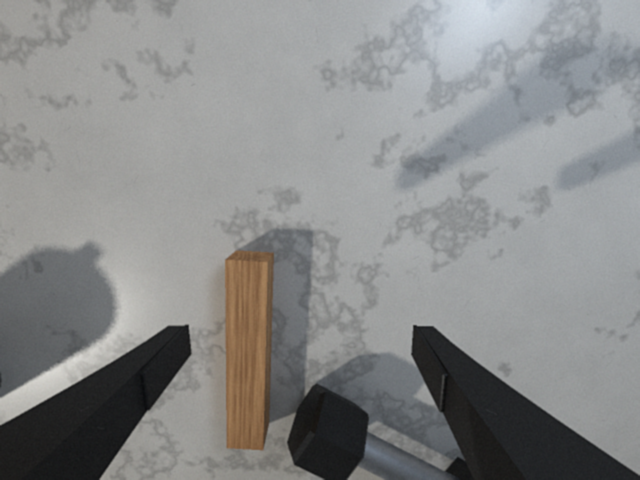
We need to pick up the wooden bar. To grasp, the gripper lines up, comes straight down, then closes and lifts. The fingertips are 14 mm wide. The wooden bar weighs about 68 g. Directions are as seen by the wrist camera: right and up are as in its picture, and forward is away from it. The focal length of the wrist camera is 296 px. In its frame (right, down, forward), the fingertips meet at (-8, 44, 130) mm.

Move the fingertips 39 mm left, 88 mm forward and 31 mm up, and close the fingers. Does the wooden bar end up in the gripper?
Yes.

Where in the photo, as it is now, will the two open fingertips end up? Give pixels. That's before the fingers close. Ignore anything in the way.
(190, 256) and (322, 256)

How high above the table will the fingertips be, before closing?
6 mm

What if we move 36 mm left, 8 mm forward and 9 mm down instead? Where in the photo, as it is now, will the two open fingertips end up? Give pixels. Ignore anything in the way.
(121, 352) and (329, 353)

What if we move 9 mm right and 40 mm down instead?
(212, 429) and (433, 430)

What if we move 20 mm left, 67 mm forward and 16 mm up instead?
(203, 281) and (349, 281)

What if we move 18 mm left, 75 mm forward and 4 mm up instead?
(211, 297) and (351, 297)
